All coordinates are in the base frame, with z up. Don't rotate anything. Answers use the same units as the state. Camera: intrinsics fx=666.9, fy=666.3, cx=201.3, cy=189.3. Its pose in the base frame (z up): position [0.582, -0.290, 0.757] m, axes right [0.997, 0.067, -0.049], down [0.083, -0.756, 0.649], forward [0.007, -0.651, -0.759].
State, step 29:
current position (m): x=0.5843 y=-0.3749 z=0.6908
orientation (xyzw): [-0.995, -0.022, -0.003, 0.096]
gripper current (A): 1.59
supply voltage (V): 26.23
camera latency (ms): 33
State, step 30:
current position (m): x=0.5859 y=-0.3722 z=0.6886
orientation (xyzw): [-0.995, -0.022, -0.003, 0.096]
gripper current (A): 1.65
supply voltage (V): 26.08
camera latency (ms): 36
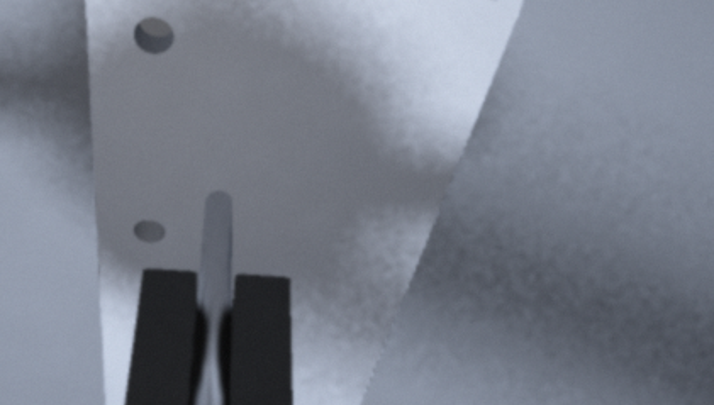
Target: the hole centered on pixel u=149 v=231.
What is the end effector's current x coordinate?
0.5859

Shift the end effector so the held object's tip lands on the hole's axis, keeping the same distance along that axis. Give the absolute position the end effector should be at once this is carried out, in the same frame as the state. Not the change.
x=0.5714 y=-0.3894 z=0.6886

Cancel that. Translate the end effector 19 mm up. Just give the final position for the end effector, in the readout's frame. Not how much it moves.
x=0.5859 y=-0.3722 z=0.7076
